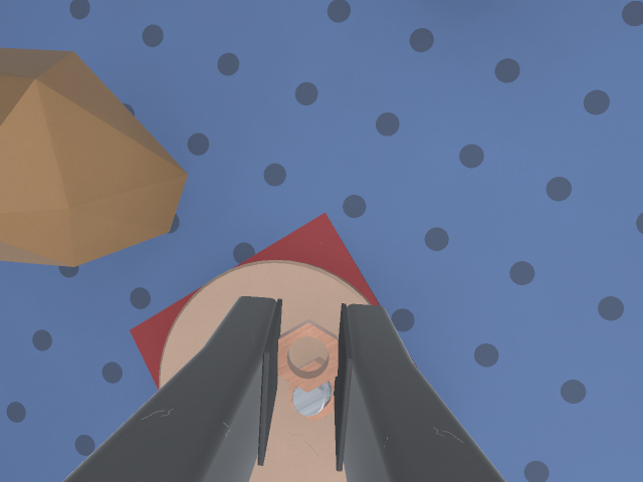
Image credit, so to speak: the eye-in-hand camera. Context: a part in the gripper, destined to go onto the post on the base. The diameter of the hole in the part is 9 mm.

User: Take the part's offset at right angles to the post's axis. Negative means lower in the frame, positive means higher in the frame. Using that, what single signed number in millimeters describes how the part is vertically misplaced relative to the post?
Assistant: +11.2 mm
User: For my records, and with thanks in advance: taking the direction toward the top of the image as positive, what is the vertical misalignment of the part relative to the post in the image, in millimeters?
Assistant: +11.2 mm
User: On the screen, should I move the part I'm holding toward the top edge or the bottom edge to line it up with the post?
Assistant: bottom
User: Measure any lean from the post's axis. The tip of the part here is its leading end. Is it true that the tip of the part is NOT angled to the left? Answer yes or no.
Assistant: no
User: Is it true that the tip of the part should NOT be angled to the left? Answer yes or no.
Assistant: yes
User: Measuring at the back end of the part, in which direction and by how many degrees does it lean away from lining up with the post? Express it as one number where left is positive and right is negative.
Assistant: -10.6°
